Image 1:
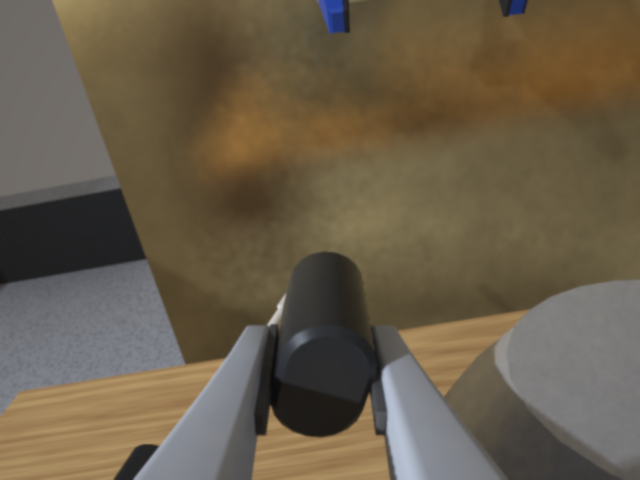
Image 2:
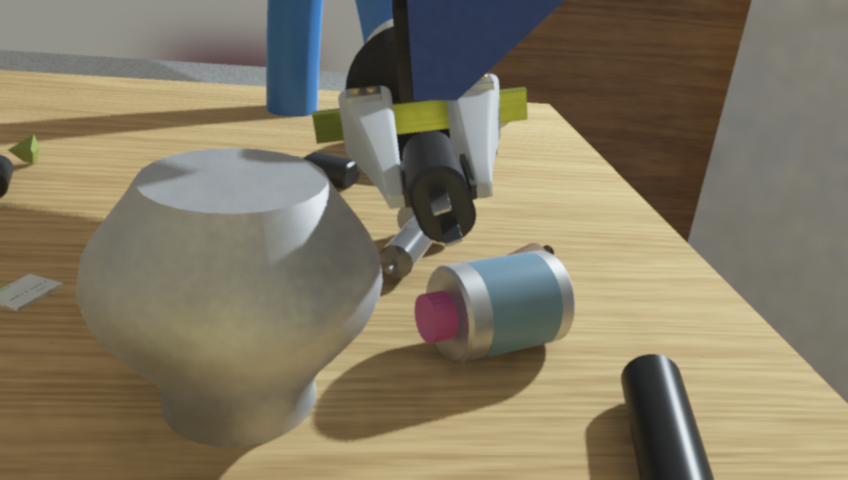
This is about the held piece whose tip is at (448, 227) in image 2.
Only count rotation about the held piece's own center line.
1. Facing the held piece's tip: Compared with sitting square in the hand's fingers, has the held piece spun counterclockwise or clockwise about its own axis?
Counterclockwise
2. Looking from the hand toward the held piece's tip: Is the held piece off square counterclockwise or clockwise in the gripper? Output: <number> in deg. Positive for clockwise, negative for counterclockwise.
13.8
